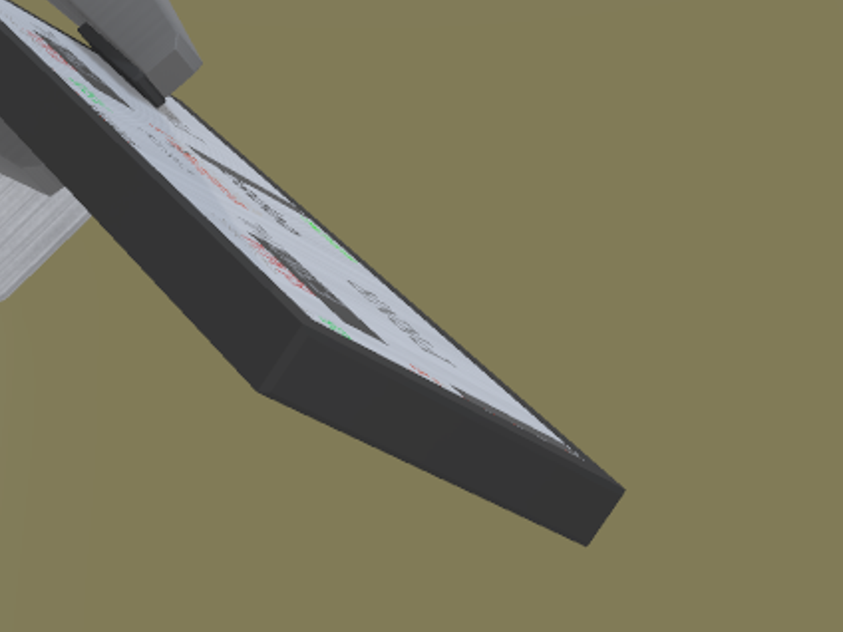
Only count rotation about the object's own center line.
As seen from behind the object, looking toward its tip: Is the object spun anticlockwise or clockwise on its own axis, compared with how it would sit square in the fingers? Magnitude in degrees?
clockwise, 17°

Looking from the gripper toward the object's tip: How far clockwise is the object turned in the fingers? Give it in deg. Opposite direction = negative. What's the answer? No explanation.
17

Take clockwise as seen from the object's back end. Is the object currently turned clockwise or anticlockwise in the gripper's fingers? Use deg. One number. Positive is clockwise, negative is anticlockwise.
17

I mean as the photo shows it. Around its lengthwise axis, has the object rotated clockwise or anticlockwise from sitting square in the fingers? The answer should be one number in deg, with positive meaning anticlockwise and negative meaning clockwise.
17
